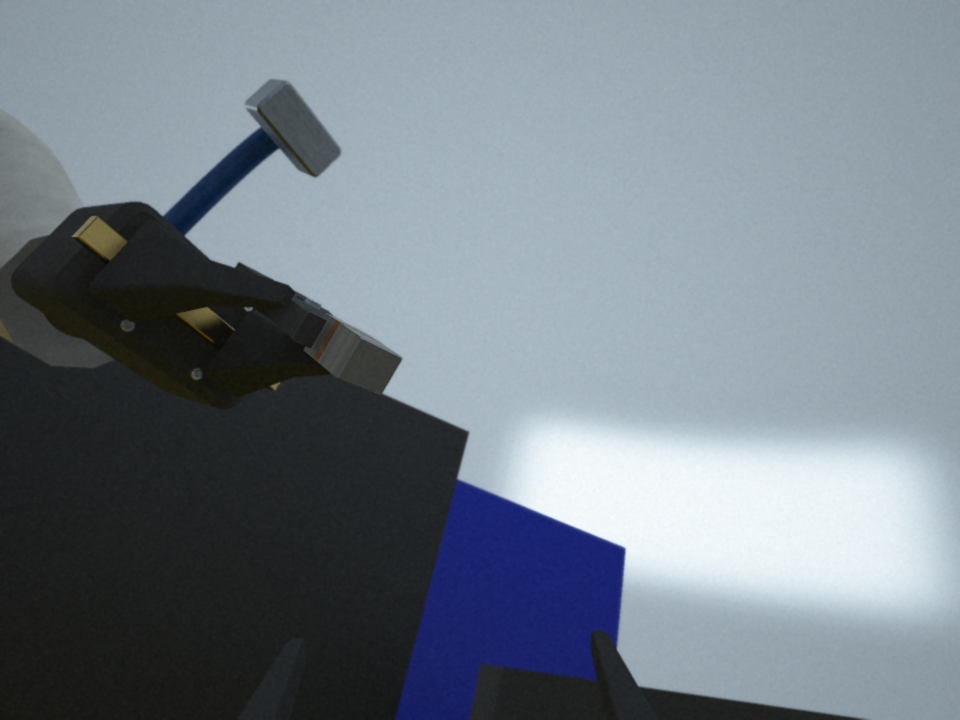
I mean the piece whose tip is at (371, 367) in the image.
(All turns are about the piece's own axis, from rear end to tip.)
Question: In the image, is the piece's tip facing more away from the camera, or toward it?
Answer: Toward
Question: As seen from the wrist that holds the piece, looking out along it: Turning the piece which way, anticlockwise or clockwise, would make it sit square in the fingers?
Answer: Anticlockwise
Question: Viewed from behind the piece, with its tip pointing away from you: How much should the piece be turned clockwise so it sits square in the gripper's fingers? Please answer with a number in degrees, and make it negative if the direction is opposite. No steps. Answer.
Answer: -16
